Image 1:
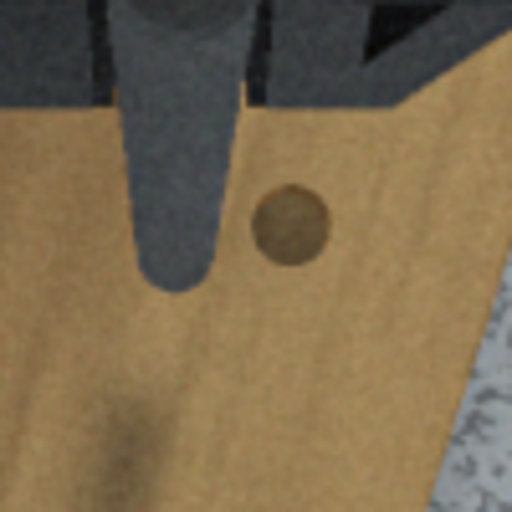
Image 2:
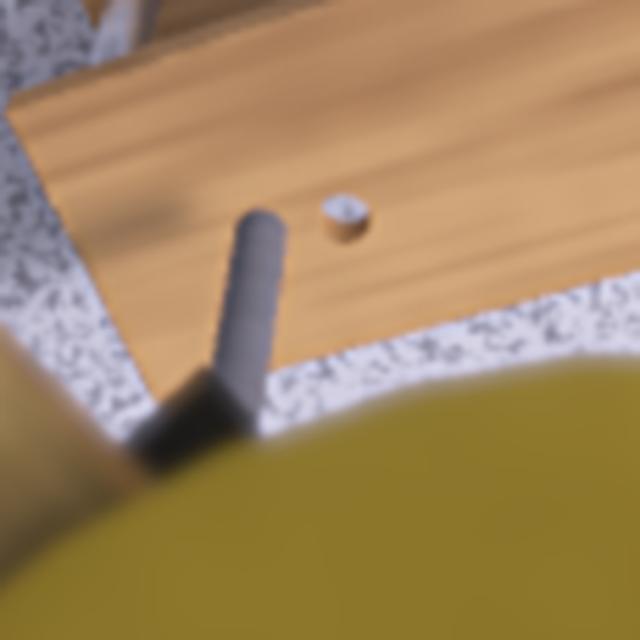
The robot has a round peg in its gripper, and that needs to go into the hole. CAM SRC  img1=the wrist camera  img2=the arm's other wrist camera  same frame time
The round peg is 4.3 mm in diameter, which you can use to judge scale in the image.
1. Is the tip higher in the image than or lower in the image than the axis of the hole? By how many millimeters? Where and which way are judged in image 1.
Lower, 2.5 mm
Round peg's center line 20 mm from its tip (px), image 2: (239, 372)
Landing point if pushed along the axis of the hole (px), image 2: (270, 178)
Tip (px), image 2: (261, 230)
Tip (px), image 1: (175, 253)
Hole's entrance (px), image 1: (291, 226)
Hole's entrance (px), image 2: (343, 220)
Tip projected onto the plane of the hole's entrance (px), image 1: (175, 269)
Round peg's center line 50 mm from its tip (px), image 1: (179, 80)
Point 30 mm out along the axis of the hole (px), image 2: (319, 433)
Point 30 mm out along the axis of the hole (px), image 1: (323, 145)
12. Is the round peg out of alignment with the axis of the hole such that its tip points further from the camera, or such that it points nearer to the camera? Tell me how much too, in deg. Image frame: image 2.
Further, 0.2°
